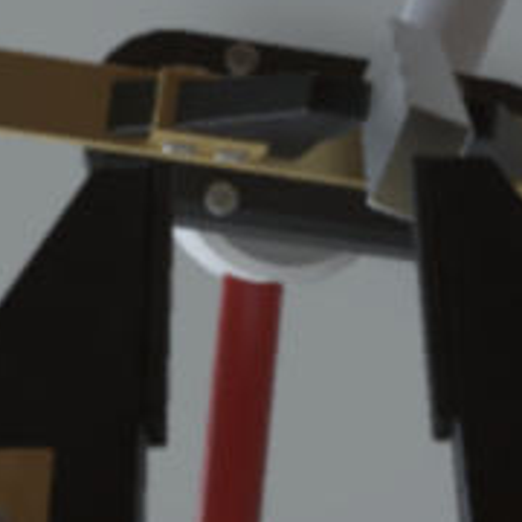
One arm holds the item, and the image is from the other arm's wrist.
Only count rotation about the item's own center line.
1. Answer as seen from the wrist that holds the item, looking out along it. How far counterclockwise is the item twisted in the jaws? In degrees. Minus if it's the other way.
11
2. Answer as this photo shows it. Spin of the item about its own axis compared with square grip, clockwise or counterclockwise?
clockwise
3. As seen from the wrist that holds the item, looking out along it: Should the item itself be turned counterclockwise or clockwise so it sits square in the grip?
clockwise
